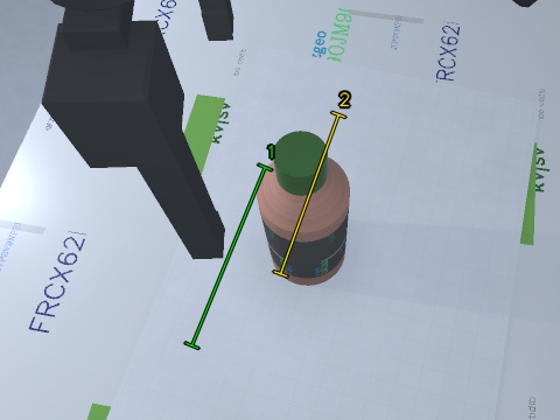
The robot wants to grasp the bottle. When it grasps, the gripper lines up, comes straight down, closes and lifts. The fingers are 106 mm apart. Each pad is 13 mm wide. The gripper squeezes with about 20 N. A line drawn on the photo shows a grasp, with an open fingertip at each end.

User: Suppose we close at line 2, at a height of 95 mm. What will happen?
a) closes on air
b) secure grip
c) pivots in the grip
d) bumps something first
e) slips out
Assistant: b
